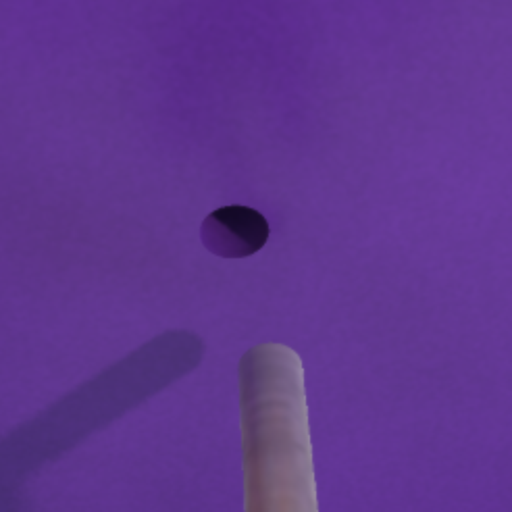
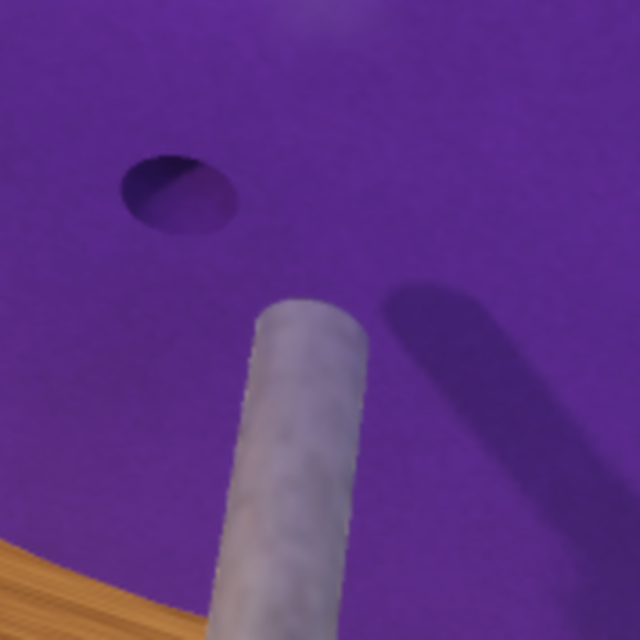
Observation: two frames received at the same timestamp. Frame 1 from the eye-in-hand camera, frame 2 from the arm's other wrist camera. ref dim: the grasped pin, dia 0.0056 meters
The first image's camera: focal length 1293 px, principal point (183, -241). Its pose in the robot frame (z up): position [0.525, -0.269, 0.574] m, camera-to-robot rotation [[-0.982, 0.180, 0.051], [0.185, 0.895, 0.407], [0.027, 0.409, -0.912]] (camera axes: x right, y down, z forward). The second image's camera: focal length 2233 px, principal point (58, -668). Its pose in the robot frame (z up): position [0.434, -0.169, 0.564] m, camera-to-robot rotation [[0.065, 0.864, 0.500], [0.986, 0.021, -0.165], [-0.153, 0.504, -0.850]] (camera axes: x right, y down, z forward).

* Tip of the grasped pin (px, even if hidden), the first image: (269, 362)
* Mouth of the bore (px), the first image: (234, 232)
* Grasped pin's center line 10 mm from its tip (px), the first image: (277, 460)
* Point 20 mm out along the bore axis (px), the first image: (250, 425)
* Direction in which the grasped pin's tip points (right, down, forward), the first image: [0.00, -0.35, 0.94]
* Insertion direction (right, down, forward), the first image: [-0.03, -0.41, 0.91]
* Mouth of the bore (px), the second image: (179, 196)
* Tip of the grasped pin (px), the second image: (313, 326)
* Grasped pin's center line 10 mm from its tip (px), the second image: (287, 519)
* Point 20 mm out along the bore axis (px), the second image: (132, 560)
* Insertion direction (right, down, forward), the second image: [0.15, -0.50, 0.85]
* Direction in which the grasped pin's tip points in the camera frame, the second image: [0.22, -0.51, 0.83]
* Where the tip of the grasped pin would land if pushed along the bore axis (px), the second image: (322, 191)
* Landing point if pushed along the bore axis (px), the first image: (261, 290)

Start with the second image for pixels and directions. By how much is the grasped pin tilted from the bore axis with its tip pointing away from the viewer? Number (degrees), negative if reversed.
-1

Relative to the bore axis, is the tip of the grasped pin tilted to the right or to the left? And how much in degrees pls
Right, 4°

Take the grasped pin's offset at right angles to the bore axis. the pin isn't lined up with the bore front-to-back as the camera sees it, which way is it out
forward, toward the camera

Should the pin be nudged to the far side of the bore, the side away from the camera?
Yes
